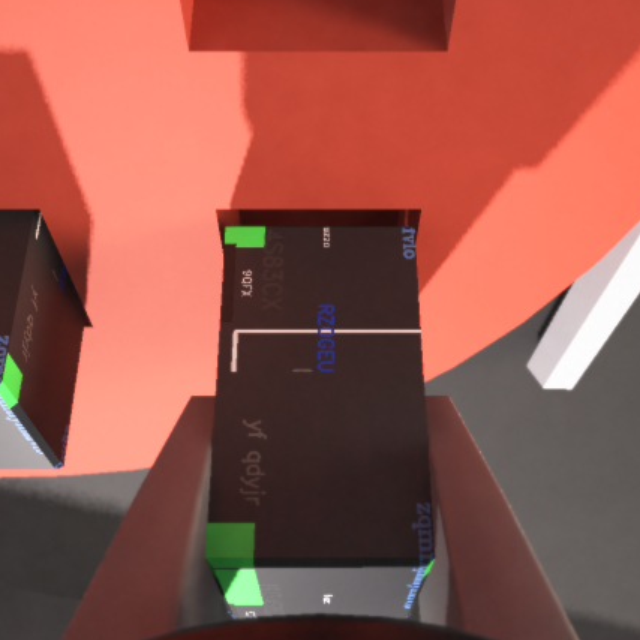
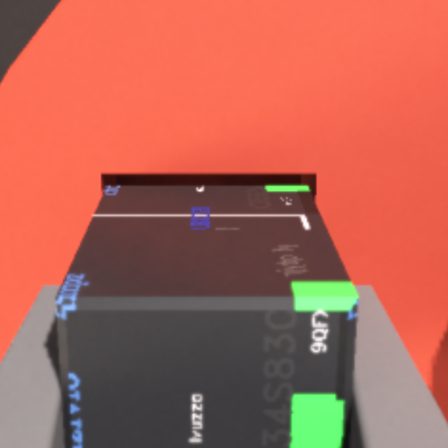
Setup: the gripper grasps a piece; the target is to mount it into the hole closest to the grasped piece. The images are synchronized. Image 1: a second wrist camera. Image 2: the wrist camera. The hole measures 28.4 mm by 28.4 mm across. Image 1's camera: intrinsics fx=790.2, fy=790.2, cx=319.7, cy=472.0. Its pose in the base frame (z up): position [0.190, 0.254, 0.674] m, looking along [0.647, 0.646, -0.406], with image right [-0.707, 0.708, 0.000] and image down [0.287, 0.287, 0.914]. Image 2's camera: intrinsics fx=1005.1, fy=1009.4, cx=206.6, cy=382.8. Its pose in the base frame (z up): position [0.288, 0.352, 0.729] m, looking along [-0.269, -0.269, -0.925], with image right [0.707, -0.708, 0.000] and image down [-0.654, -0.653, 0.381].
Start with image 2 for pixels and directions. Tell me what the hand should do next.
It's lined up and straight, so push it straight in.
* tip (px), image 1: [320, 281]
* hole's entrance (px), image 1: [318, 274]
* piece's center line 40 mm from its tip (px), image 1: [320, 526]
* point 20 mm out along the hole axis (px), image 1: [318, 387]
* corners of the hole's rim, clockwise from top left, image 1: [215, 208], [421, 208], [402, 327], [235, 327]
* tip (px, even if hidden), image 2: [207, 280]
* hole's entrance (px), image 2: [208, 277]
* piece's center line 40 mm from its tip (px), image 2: [207, 397]
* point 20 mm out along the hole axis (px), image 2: [209, 326]
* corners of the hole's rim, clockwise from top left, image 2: [100, 173], [316, 173], [308, 374], [108, 374]
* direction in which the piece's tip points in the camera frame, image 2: [0.00, -0.38, 0.92]
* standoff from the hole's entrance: 1.3 mm
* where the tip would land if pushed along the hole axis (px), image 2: [207, 278]
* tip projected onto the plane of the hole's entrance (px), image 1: [320, 274]

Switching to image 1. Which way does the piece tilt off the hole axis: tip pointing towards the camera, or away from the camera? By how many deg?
0°

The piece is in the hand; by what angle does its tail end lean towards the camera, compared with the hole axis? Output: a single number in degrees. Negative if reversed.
0
